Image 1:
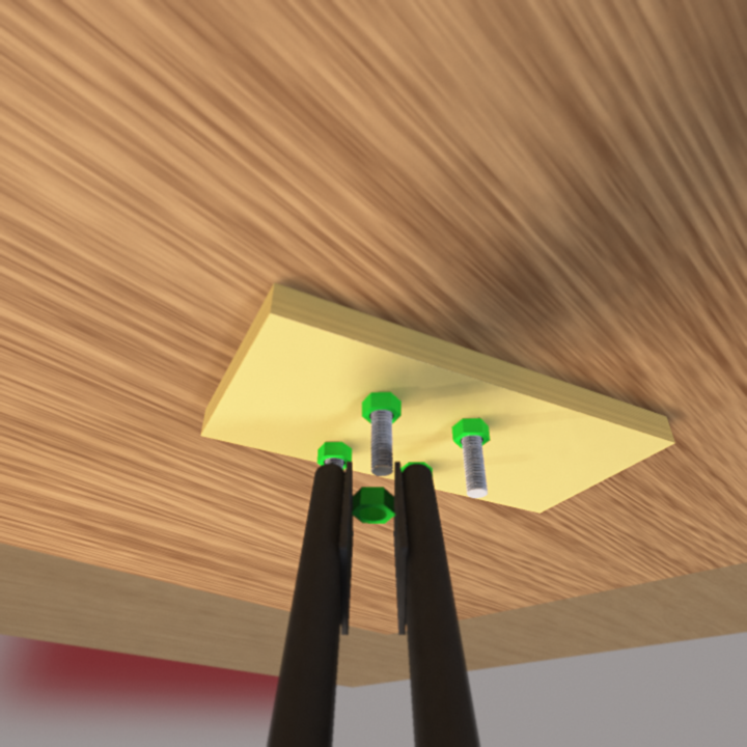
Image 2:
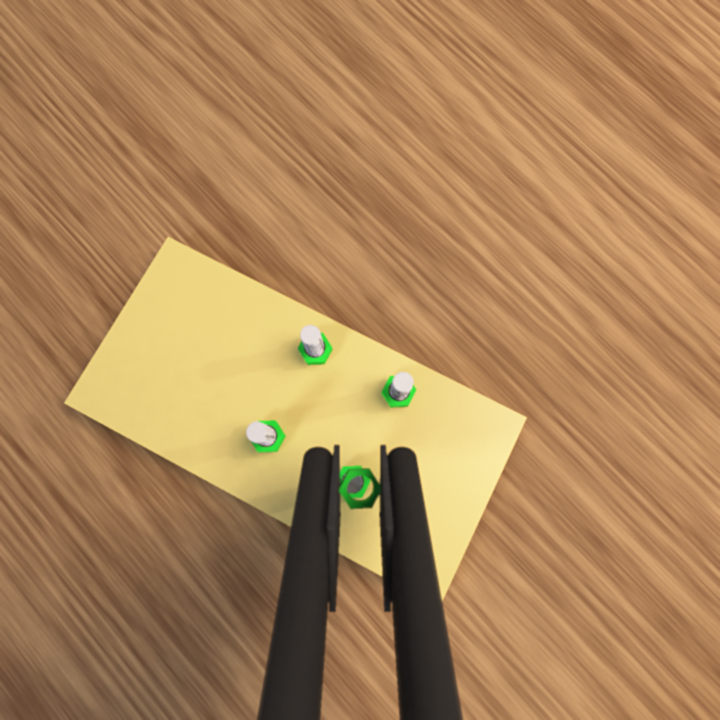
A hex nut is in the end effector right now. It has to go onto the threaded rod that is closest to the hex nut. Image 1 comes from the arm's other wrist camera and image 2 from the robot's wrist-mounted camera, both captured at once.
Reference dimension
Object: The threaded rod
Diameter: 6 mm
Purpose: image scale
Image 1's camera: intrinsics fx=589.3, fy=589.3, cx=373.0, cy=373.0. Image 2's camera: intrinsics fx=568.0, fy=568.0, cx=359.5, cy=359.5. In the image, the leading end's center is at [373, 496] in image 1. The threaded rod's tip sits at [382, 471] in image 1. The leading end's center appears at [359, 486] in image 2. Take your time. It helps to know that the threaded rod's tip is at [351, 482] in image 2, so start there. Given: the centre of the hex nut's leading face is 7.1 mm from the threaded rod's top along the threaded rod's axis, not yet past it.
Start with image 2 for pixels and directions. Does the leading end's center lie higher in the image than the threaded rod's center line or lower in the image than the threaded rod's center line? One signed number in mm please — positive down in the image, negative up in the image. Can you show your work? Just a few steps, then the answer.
Leading end at [359, 486], threaded rod at [351, 482]
Gap along the axis ≈ 7.1 mm
Pushed straight on, it lands at [359, 486]
Its miss has a component of 3.6 px down in the image
Scale that way ≈ 3.73 px/mm
Offset = 3.6 / 3.73 = 1.0 mm
=> +1.0
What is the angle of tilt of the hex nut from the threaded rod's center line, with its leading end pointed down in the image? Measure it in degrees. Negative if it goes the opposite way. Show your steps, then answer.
Leading end at [359, 486]
10 mm back along its center line: [361, 492]
If it were straight, that would be at [359, 487]
The difference has a component of 4.8 px down in the image
At about 4.19 px/mm, that's 4.8 / 4.19 = 1.1 mm
Its tail end leans asin(1.1 / 10) = 6° that way, so its leading end points up in the image
=> -6
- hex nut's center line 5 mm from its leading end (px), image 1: [372, 514]
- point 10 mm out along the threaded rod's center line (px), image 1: [382, 508]
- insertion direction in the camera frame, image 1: [0.00, -0.81, 0.58]
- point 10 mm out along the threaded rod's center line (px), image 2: [351, 483]
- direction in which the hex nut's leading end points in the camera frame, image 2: [-0.05, 0.08, 1.00]
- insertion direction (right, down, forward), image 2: [0.00, 0.20, 0.98]
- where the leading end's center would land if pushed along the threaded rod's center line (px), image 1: [373, 470]
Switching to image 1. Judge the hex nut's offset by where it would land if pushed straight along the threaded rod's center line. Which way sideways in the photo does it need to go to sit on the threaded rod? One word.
right
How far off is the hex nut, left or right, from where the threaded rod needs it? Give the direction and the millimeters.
2.1 mm left
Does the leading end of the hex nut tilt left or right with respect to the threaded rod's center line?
right
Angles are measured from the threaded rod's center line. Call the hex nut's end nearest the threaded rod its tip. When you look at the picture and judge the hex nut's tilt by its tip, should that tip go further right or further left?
The tip should go further left.
